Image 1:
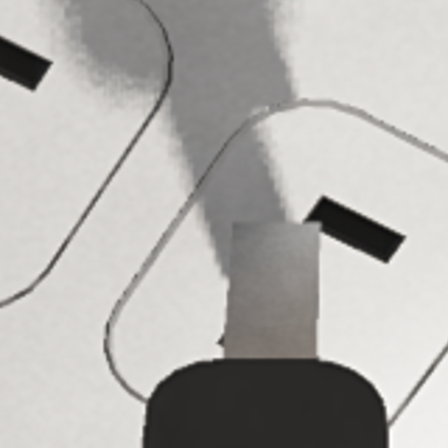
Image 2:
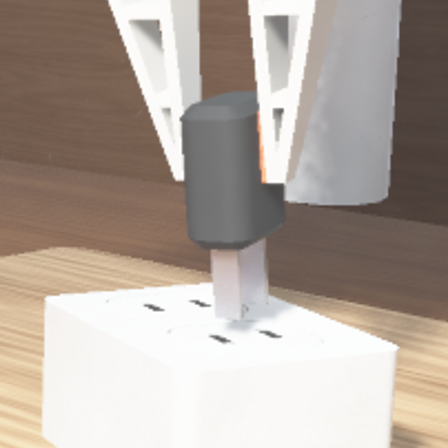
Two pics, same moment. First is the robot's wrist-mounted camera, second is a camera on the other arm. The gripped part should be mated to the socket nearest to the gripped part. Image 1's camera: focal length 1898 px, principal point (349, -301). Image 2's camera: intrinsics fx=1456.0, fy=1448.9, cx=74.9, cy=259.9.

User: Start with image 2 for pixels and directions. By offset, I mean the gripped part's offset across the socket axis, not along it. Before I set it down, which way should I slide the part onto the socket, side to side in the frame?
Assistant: Right
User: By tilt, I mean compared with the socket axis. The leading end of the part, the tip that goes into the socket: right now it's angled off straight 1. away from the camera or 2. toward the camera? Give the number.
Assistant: 1
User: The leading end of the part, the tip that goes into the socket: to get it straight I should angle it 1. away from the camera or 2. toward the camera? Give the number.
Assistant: 2
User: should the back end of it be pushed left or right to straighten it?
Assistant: right
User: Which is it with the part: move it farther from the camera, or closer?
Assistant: Move it closer to the camera, 4.2 mm.
